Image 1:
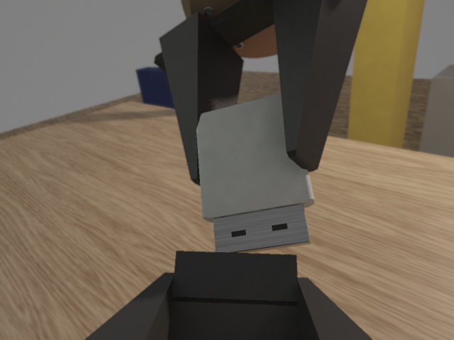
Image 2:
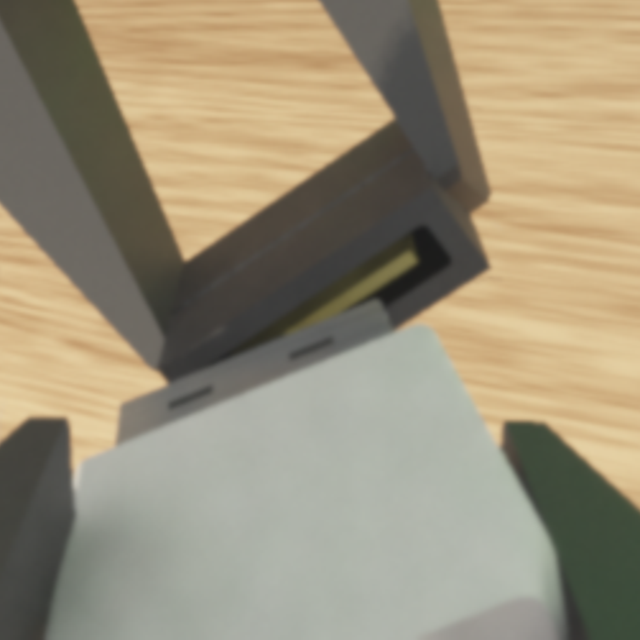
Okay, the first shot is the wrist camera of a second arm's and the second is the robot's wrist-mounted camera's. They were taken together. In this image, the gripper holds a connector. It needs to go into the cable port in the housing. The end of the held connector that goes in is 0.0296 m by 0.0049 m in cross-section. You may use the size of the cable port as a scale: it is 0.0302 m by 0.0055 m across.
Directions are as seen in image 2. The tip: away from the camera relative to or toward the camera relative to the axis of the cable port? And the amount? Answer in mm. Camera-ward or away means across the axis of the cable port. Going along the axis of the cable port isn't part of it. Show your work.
Image 2: tip at [256, 371], cable port at [321, 320]
Image 1: tip at [262, 249], cable port at [235, 255]
Let g be the gap along the axis, d the offset away from image 2's camera, and s the offset to the right in image 2
s ≈ -6.6 mm
In image 2 it looks 5.0 mm out along the axis: 0.44 g + 0.9 d + 0.05 s = 5.0
In image 1 it looks 2.0 mm out along the axis: 0.99 g - 0.12 d - 0.09 s = 2.0
Solving: g = 2.0 mm, d = 4.9 mm
So: Away, 4.9 mm

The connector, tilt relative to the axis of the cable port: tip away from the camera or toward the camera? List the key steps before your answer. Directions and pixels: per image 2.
If it were straight, the connector would be seen about 29° from end-on
It's seen about 24° from end-on
Its tail end leans 29 - 24 = 5° toward the camera, so its tip points away from the camera
So: Away

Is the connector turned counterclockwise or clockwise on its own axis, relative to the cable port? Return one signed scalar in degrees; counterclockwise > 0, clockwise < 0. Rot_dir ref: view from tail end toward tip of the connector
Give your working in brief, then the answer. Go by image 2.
Across its tip, its midline runs from [126, 424] to [387, 317]
Matched to the cable port, that would run from [144, 453] to [370, 287]
So it's rolled about 15° clockwise
So: -15

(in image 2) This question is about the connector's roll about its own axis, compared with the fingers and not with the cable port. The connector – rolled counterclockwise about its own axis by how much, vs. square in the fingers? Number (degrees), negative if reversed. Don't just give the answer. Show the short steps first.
Across its tip, its midline runs from [126, 424] to [387, 317]
Square in the fingers, that would run from [115, 375] to [396, 366]
So it's rolled about 22° counterclockwise
So: 22

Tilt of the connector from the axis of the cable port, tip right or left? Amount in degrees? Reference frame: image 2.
Left, 6 degrees

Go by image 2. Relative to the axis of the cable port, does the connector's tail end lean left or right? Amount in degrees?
Right, 6 degrees

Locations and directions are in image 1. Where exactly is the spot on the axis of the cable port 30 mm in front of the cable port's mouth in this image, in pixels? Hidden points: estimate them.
[237, 167]

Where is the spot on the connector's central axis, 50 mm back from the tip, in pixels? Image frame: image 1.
[244, 114]

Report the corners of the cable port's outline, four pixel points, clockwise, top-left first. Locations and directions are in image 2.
[191, 376], [424, 221], [455, 262], [222, 414]

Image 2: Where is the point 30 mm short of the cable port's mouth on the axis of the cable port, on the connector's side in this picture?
[326, 489]

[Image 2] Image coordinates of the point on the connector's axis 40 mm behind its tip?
[291, 607]

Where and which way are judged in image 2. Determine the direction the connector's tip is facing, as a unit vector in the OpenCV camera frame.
[-0.06, -0.15, 0.99]

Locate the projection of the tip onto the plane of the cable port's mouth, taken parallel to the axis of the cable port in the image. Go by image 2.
[257, 361]

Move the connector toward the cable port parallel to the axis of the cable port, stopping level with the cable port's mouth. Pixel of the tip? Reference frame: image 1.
[262, 256]

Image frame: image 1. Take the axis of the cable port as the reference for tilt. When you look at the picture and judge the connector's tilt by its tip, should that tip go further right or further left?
The tip should go further left.

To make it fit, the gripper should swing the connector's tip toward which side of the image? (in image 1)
Left
